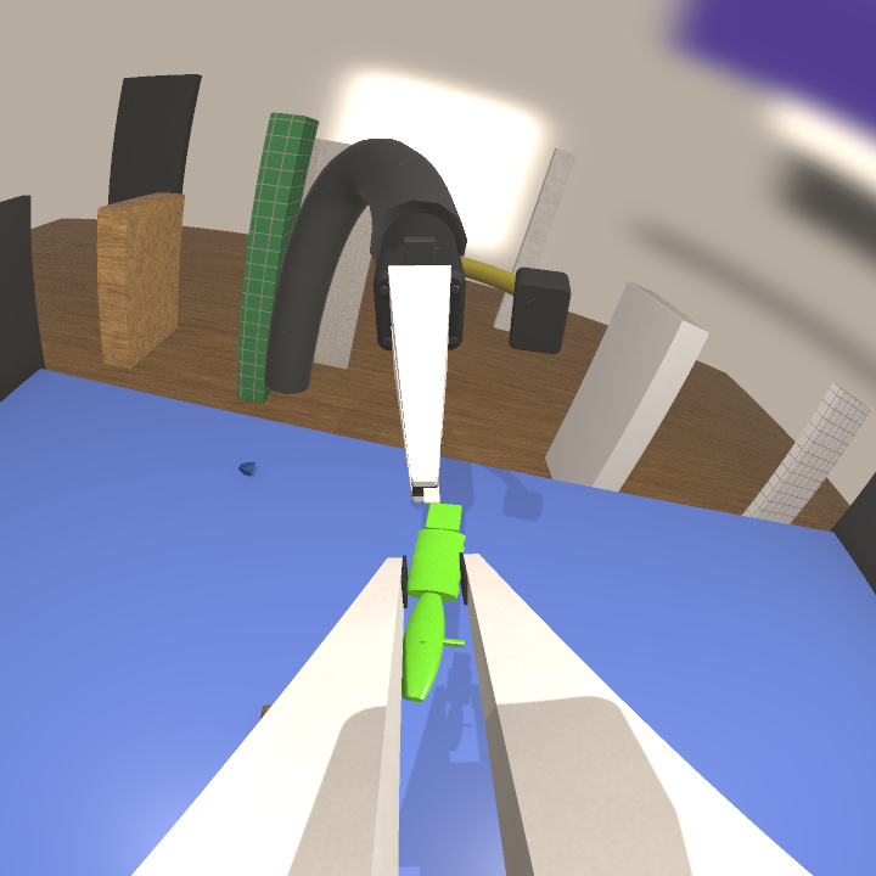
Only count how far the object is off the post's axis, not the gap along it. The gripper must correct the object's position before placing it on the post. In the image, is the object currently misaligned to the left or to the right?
To the right
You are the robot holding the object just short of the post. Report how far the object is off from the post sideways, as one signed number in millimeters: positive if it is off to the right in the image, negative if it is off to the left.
+4.5 mm
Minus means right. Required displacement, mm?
4.5 mm
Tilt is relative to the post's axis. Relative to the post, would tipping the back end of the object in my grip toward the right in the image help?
Yes
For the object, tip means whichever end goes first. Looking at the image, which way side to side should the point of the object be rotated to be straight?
Left
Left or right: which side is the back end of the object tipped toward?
Left
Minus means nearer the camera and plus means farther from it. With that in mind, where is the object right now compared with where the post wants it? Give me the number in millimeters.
-1.0 mm
